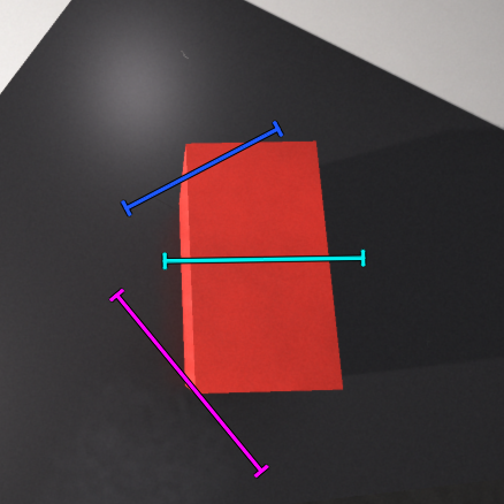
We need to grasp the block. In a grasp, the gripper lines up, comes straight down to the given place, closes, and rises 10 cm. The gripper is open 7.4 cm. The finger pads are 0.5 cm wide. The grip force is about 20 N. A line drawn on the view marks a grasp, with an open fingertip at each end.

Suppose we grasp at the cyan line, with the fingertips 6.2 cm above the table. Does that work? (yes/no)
yes
